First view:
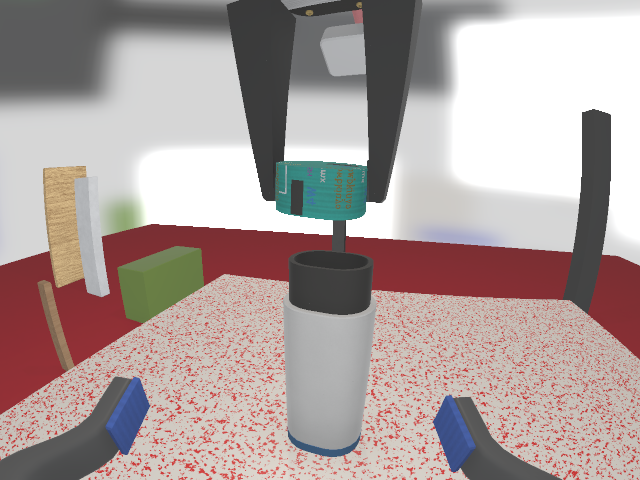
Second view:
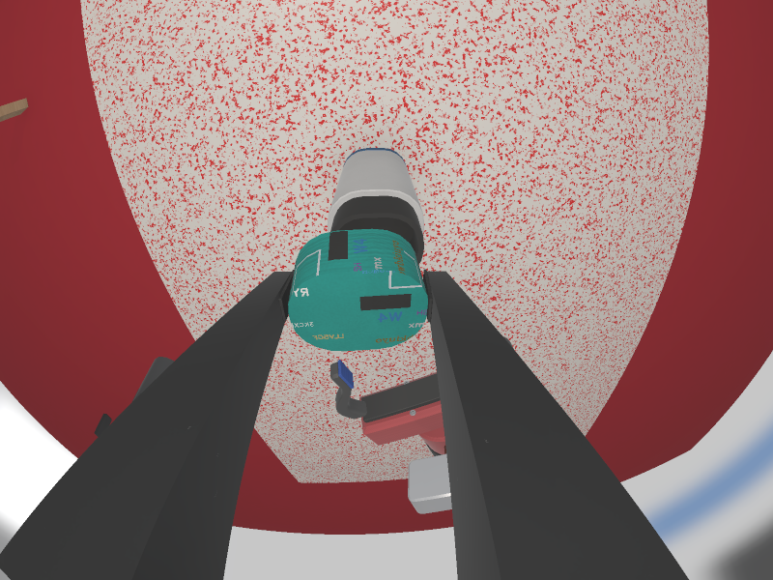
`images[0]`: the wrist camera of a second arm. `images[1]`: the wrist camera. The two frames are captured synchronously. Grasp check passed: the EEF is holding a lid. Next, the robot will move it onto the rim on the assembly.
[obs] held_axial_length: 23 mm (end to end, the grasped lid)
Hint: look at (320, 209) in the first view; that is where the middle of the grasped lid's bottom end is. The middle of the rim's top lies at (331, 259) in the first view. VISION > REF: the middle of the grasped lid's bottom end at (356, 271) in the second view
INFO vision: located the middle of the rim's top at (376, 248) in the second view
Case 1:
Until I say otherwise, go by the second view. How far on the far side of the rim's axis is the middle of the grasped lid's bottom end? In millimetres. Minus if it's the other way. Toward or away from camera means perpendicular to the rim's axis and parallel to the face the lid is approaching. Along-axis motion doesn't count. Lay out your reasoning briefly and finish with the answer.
The second view: leading end at (356, 271), rim at (376, 248)
The first view: leading end at (320, 209), rim at (331, 259)
Let g be the gap along the axis, d the offset away from the second view's camera, and s the offset to the right in the second view
s ≈ -7.9 mm
In the second view it looks 8.4 mm out along the axis: 0.48 g + 0.88 d + 0.05 s = 8.4
In the first view it looks 25.2 mm out along the axis: 0.96 g - 0.25 d - 0.09 s = 25.2
Solving: g = 24.6 mm, d = -3.4 mm
Answer: -3.4
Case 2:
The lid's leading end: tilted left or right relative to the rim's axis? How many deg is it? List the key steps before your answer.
Leading end at (356, 271)
20 mm back along its center line: (358, 308)
If it were straight, that would be at (354, 303)
The difference has a component of 4.1 px right
At about 3.01 px/mm, that's 4.1 / 3.01 = 1.4 mm
Its tail end leans asin(1.4 / 20) = 4° that way, so its leading end points left
Answer: Left, 4°
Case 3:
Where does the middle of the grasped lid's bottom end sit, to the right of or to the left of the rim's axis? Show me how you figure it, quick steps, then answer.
Leading end at (356, 271), rim at (376, 248)
Gap along the axis ≈ 24.6 mm
Pushed straight on, it lands at (358, 241)
Its miss has a component of 17.7 px left
Scale that way ≈ 2.25 px/mm
Offset = 17.7 / 2.25 = 7.9 mm
Answer: Left
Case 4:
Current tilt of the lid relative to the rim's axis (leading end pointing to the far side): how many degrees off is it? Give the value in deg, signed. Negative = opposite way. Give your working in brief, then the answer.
Leading end at (356, 271)
20 mm back along its center line: (358, 308)
If it were straight, that would be at (354, 303)
The difference has a component of 5.1 px to the far side
At about 2.36 px/mm, that's 5.1 / 2.36 = 2.2 mm
Its tail end leans asin(2.2 / 20) = 6° that way, so its leading end points to the near side
Answer: -6
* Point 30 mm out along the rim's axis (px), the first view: (333, 200)
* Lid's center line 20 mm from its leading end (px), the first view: (322, 170)
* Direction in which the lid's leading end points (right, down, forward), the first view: [-0.04, 0.94, 0.33]
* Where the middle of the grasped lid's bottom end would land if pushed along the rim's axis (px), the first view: (319, 255)
